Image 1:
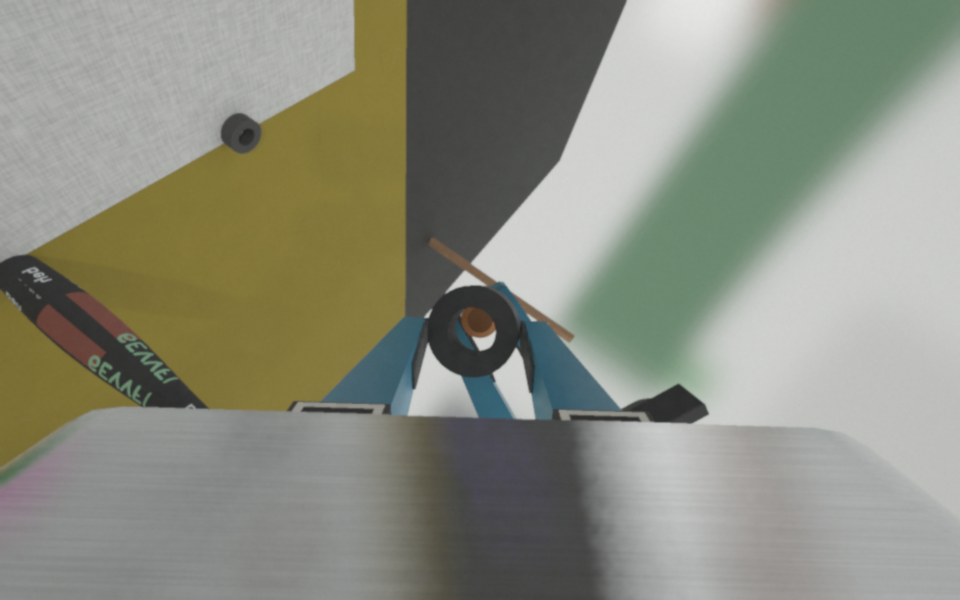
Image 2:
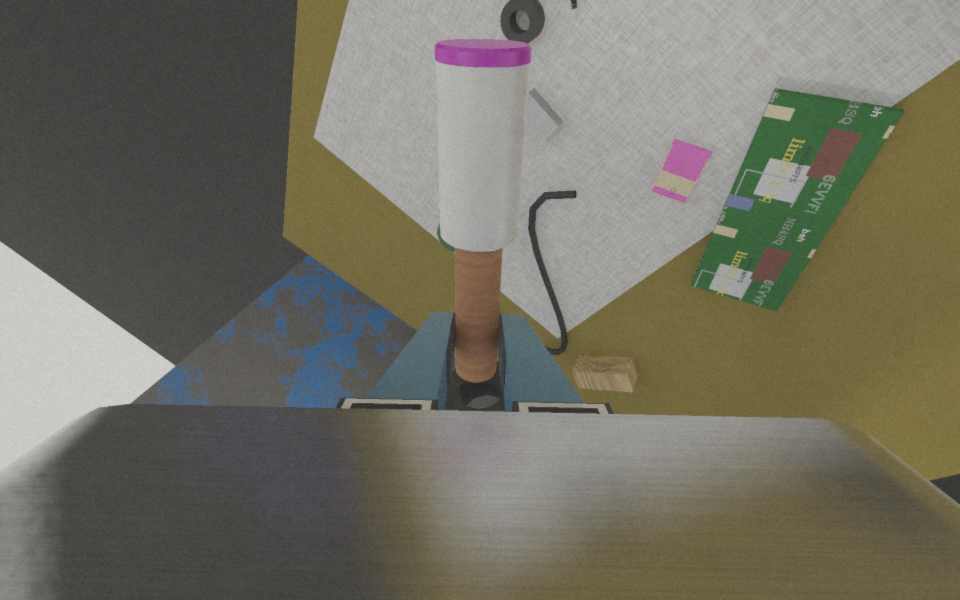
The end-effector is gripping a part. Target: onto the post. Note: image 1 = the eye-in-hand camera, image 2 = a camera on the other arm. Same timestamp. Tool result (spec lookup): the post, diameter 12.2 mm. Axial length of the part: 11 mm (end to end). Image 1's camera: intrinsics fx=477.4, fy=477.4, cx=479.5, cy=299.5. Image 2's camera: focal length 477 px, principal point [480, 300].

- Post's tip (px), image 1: [480, 320]
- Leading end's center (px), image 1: [477, 328]
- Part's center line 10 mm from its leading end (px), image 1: [471, 331]
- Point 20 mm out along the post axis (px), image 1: [480, 325]
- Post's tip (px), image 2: [475, 373]
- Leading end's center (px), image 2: [481, 390]
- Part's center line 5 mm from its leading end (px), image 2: [483, 401]
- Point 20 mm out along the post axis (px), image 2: [474, 419]
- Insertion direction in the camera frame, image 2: [0.02, -0.83, -0.55]
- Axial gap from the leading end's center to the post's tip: 5.8 mm
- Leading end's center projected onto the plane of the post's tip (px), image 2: [481, 376]
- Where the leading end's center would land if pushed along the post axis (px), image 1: [477, 326]
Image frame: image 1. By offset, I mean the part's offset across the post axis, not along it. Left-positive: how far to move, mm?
-0.9 mm
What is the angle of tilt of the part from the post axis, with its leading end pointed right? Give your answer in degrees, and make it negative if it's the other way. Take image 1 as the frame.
10
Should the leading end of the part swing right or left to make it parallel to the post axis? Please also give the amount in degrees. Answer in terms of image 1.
10° left
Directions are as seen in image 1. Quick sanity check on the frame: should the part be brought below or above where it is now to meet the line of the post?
Above
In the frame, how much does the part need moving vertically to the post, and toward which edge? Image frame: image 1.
2.0 mm, toward the top edge
